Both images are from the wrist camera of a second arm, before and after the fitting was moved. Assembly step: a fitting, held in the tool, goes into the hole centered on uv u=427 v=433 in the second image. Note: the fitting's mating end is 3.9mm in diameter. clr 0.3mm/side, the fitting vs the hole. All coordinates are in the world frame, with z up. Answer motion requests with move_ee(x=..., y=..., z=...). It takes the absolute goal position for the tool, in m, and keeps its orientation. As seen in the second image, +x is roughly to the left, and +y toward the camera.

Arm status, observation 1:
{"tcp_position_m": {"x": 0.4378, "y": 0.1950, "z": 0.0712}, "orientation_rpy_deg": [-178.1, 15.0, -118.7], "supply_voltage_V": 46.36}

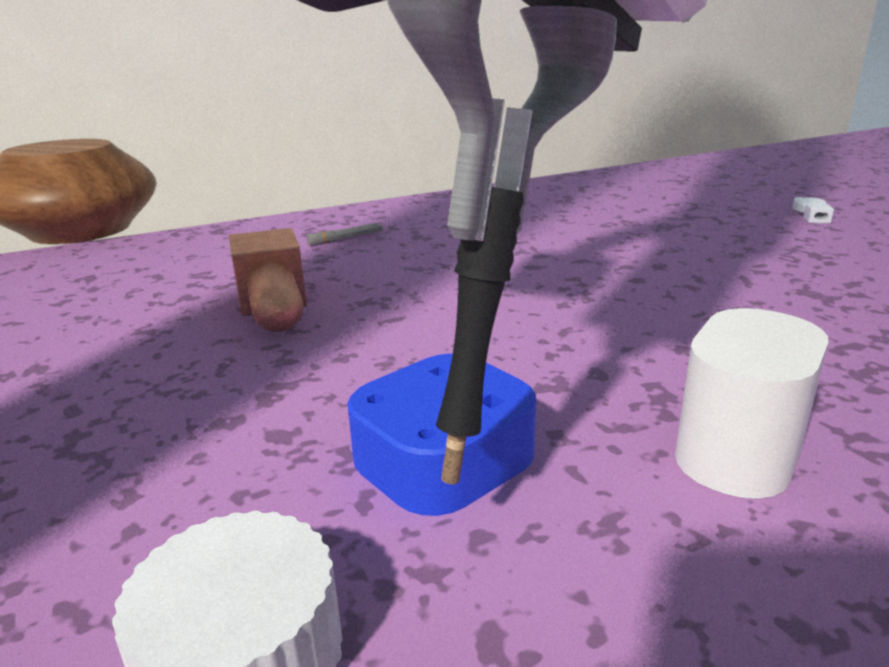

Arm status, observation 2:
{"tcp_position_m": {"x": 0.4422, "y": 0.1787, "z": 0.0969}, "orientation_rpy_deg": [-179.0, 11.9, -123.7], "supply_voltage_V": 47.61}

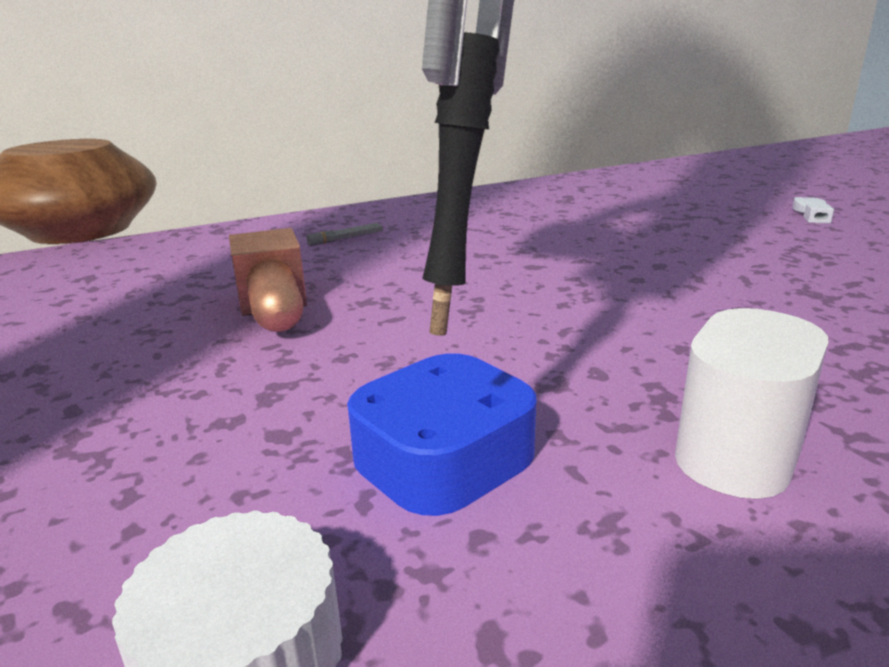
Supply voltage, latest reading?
47.61 V

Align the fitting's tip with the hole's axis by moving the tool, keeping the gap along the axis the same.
move_ee(x=0.4459, y=0.1761, z=0.0969)

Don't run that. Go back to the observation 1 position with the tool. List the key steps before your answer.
Now at {"x": 0.4422, "y": 0.1787, "z": 0.0969}
Move by {"x": -0.0044, "y": 0.0163, "z": -0.0257}
x: 0.4422 - 0.0044 = 0.4378
y: 0.1787 + 0.0163 = 0.1950
z: 0.0969 - 0.0257 = 0.0712
Final answer: move_ee(x=0.4378, y=0.1950, z=0.0712)

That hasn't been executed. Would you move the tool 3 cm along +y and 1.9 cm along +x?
move_ee(x=0.4612, y=0.2087, z=0.0969)
